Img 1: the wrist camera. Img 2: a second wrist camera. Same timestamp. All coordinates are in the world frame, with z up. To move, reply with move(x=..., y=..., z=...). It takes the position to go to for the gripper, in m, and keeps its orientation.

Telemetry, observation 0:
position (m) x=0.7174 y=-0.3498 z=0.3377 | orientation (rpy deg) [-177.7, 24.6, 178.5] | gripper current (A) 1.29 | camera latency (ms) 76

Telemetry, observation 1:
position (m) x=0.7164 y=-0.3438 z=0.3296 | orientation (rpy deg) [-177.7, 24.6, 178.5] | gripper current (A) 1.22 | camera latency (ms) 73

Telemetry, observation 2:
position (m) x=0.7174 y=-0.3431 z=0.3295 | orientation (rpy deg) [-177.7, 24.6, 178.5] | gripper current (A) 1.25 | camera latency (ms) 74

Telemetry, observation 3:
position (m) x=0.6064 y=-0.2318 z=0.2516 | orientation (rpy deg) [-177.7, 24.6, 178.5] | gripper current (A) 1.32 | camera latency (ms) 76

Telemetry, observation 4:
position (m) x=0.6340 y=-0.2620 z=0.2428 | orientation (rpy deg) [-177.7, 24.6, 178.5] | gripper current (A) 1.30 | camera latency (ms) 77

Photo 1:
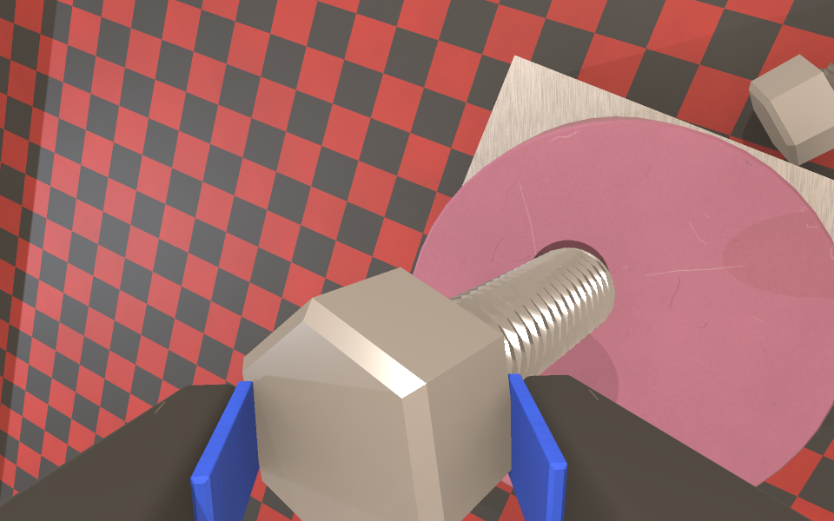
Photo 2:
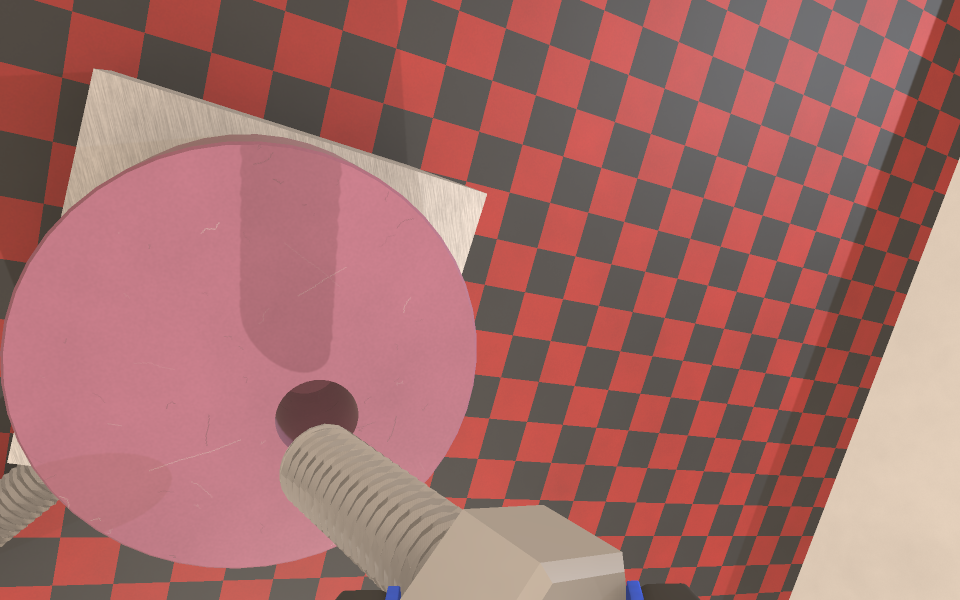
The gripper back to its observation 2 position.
move(x=0.7174, y=-0.3431, z=0.3295)

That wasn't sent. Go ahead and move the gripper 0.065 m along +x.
move(x=0.6990, y=-0.2620, z=0.2428)
